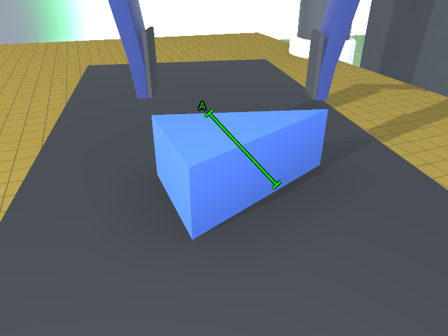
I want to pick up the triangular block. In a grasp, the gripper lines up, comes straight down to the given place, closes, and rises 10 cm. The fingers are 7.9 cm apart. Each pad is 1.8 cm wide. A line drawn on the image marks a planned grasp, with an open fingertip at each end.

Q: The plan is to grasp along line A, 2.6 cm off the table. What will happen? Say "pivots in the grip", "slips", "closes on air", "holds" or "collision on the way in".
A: holds
